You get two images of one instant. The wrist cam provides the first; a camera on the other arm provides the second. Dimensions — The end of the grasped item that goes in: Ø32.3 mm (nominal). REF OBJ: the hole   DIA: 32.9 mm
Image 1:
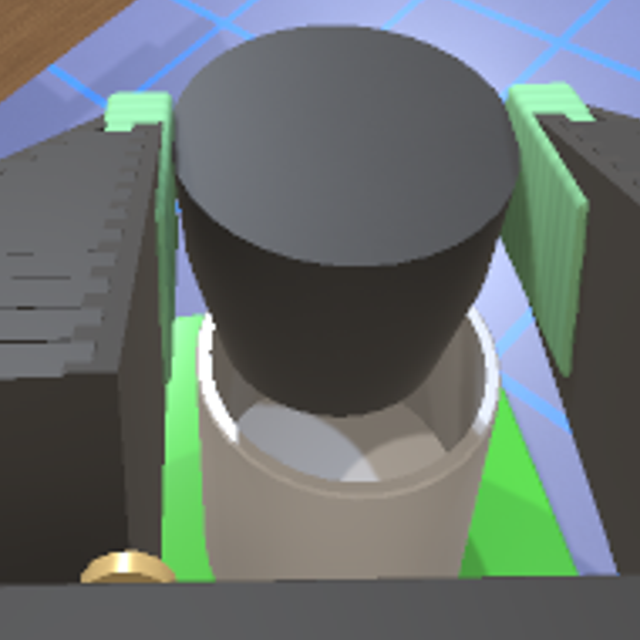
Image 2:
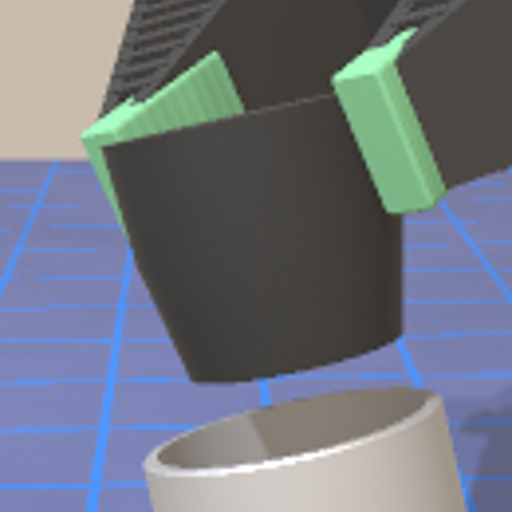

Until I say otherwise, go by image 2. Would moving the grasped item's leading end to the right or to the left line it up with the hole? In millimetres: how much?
Left, 2 mm
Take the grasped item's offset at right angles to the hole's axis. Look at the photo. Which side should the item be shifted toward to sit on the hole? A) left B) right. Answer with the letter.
A
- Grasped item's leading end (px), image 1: [329, 317]
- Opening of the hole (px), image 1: [346, 354]
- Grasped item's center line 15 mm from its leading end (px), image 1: [335, 228]
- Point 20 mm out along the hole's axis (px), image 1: [356, 242]
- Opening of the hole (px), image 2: [291, 427]
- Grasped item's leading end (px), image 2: [296, 355]
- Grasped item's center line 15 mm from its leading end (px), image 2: [268, 232]
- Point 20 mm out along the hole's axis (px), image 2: [254, 264]
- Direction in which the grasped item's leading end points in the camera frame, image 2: [0.22, 0.97, 0.05]
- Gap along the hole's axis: 8 mm
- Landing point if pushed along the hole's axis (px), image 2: [311, 423]
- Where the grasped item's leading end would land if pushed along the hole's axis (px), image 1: [326, 361]
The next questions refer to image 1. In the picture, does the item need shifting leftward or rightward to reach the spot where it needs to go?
It needs shifting rightward.
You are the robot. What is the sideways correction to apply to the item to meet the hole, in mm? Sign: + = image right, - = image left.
+2 mm
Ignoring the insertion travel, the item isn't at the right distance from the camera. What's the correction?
Move it farther from the camera.
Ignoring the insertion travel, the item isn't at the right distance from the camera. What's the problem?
It's too close to the camera.
